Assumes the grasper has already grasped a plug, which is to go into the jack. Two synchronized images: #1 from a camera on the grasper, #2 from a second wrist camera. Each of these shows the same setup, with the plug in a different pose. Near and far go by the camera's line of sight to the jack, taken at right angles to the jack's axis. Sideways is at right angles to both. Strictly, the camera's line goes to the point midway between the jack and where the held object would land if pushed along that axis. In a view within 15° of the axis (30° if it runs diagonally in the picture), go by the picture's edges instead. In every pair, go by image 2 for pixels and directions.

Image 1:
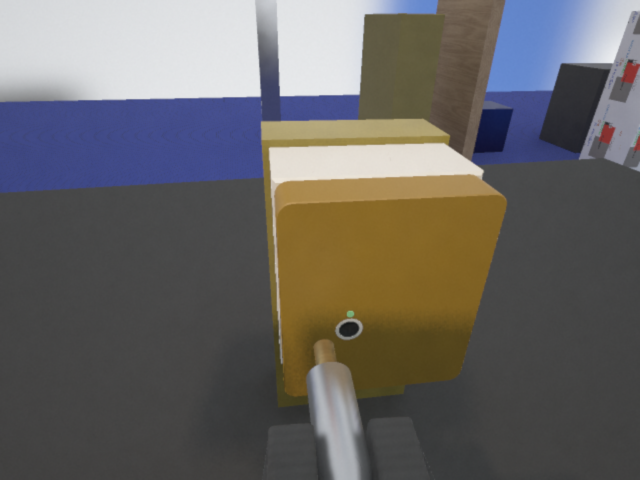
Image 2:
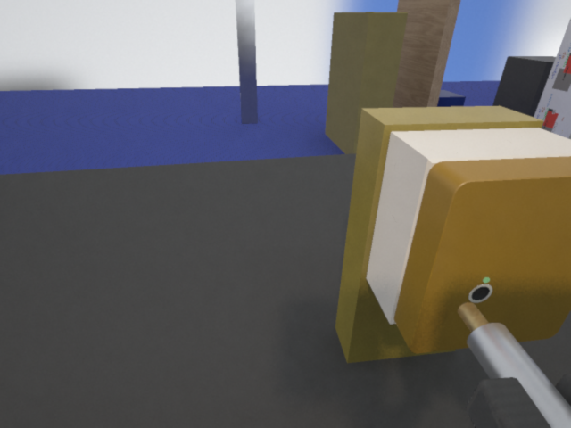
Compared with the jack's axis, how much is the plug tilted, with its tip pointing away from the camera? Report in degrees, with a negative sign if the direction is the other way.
-1
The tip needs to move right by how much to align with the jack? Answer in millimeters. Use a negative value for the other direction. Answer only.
6
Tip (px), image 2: [464, 306]
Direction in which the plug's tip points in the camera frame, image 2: [-0.12, -0.52, 0.84]

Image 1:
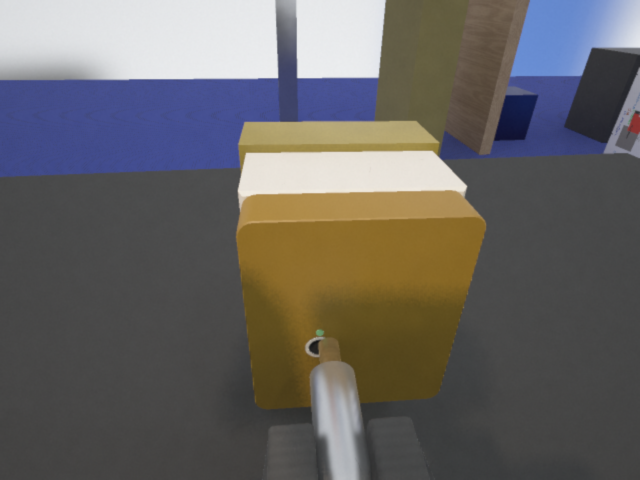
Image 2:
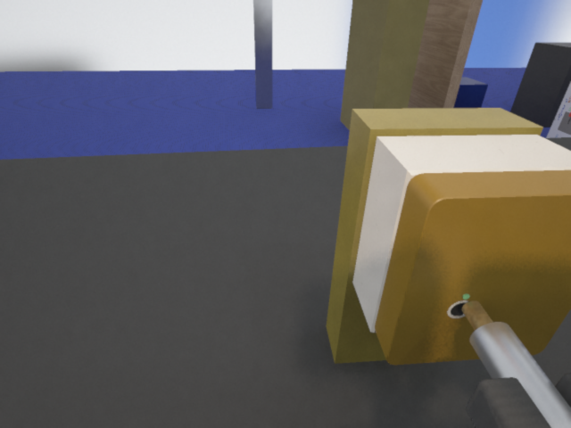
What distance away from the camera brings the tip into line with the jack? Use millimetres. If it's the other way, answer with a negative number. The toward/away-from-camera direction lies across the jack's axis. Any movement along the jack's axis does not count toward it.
0
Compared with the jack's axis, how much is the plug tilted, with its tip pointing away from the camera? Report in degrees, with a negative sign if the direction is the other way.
0
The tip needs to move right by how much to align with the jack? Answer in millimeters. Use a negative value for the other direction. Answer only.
-3
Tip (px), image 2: [469, 305]
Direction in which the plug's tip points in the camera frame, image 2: [-0.07, -0.55, 0.84]
